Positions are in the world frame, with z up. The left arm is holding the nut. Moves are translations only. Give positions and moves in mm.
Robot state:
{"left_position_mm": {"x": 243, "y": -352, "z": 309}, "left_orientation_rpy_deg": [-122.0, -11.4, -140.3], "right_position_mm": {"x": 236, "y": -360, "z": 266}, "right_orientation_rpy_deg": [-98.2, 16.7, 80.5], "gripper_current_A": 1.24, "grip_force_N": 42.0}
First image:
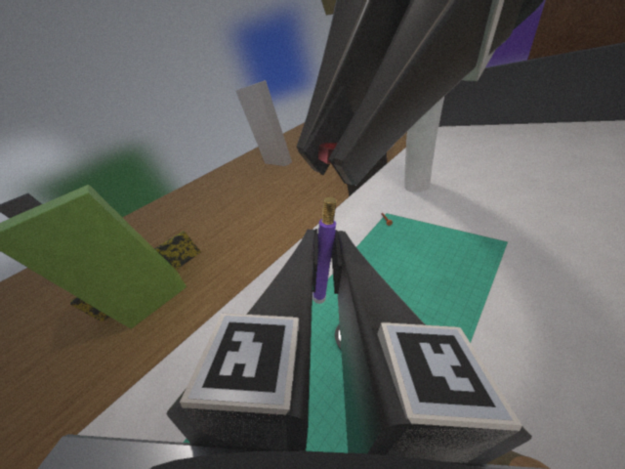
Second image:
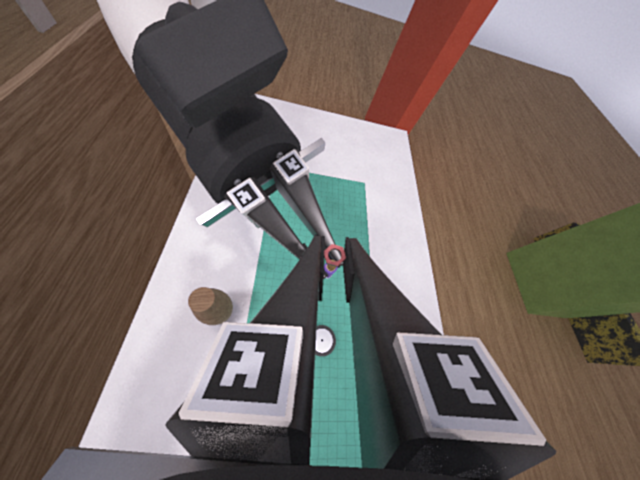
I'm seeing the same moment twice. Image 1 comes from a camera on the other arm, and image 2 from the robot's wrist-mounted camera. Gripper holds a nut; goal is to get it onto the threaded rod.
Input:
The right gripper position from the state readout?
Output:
{"x": 236, "y": -360, "z": 266}
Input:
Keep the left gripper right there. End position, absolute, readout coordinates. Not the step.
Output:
{"x": 243, "y": -352, "z": 309}
